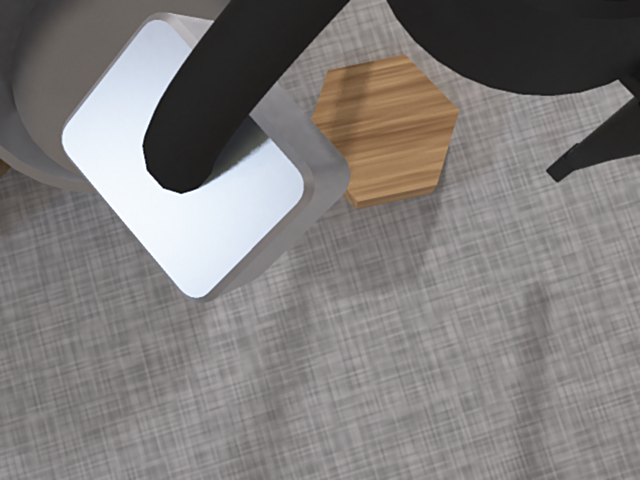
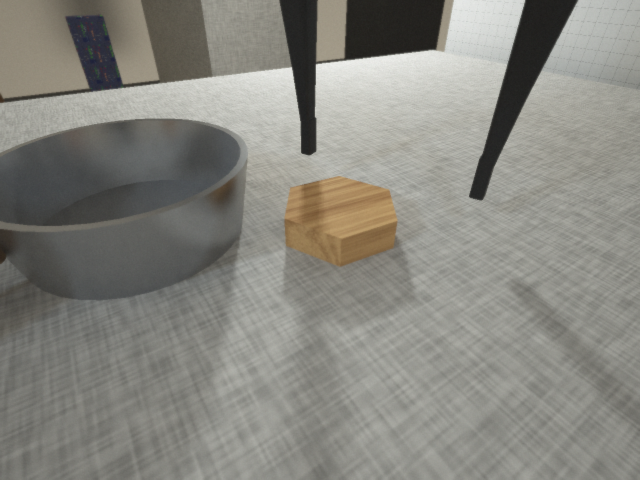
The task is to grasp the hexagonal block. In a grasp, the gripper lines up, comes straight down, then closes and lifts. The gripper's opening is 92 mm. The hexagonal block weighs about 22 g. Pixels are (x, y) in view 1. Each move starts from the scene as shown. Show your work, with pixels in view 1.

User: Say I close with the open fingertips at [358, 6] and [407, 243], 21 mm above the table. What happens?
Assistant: Way in: clear.
Between the pads: nothing. They close 5 mm short of it.
Answer: The fingers miss it, and close on air.

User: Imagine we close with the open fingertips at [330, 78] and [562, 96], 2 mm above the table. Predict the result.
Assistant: Way in: a finger hits the hexagonal block at [328, 74].
Answer: A finger hits the hexagonal block on the way in.
